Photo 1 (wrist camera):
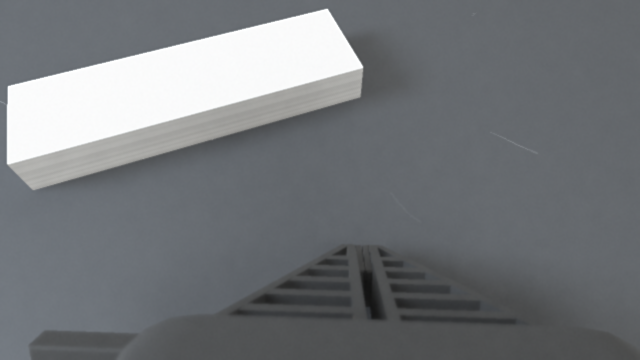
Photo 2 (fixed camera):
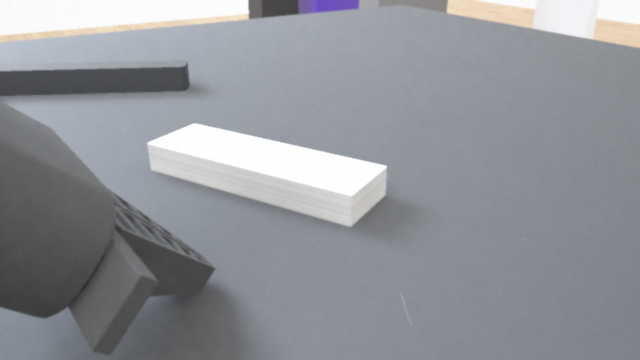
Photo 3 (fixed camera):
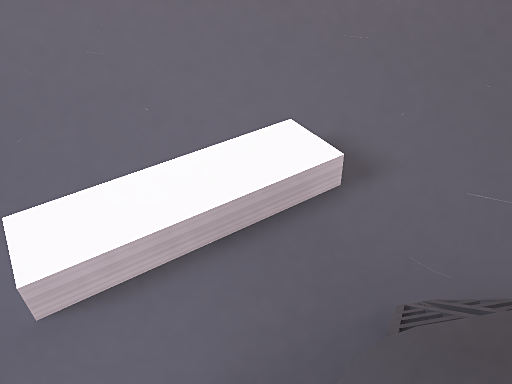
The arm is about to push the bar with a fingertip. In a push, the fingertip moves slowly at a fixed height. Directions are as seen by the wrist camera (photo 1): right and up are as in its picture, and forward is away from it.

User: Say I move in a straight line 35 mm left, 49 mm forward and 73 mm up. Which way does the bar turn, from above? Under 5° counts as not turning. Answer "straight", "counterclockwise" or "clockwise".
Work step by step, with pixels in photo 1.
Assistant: The push goes from (360, 261) to (270, 74).
In photo 1, it goes mostly up.
The center of mass is at (192, 92). Projected to the push's height, it's at (194, 98).
The push's line passes right of the center of mass.
Pushing up, right of the center of mass, turns it counterclockwise.
Answer: counterclockwise
